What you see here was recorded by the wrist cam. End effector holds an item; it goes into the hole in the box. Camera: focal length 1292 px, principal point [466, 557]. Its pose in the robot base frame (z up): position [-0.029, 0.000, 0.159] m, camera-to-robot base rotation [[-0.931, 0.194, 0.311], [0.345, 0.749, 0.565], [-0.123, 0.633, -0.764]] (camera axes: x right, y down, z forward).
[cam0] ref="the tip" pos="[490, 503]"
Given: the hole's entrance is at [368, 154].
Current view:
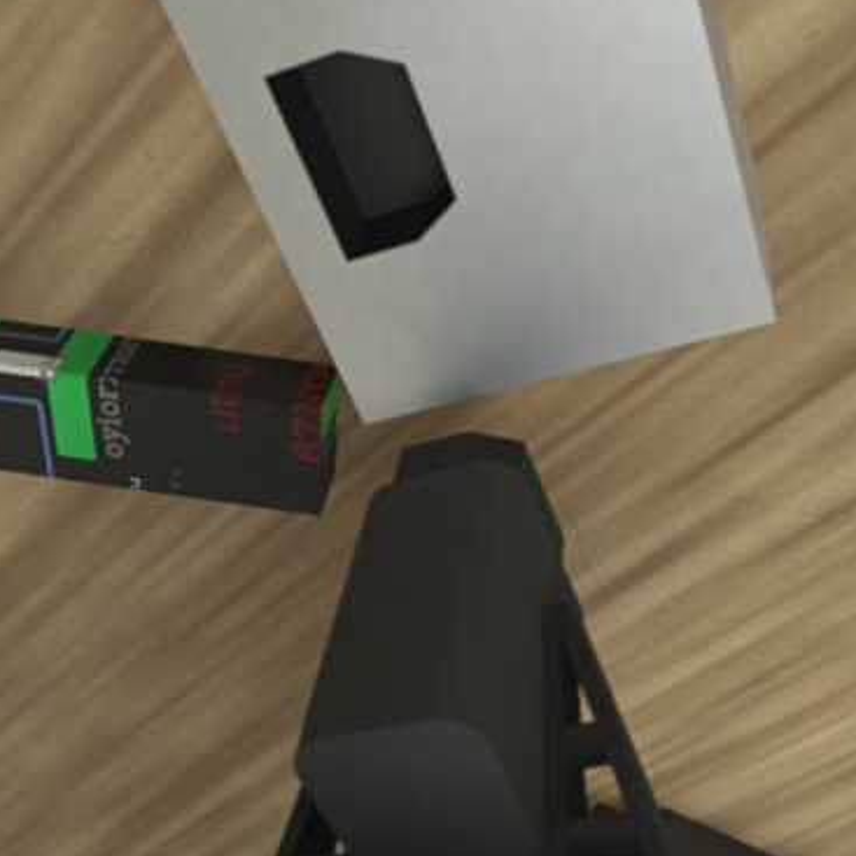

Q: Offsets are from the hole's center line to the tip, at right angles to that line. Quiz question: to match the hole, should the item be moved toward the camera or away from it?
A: Toward it
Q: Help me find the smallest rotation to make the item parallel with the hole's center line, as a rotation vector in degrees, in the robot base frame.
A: [0, 0, 0]
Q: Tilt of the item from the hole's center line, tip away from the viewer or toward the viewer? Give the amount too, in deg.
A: 0 degrees
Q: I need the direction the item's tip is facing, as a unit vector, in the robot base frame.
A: [0.00, 0.00, -1.00]
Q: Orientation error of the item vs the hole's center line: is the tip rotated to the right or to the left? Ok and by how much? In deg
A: 0 degrees
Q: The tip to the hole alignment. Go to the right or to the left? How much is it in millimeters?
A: Left, 22.8 mm
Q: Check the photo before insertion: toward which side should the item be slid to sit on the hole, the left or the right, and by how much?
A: The left, 22.8 mm
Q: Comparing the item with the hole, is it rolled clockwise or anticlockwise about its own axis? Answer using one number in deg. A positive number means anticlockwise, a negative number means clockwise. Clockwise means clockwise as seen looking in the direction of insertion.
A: 1
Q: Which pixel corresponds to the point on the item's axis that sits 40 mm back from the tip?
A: [442, 765]
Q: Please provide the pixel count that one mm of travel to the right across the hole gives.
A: 10.0
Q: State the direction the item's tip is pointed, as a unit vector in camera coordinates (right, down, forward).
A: [0.12, -0.63, 0.76]
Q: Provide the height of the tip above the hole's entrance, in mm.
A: 6.4 mm
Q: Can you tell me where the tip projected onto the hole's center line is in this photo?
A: [356, 180]
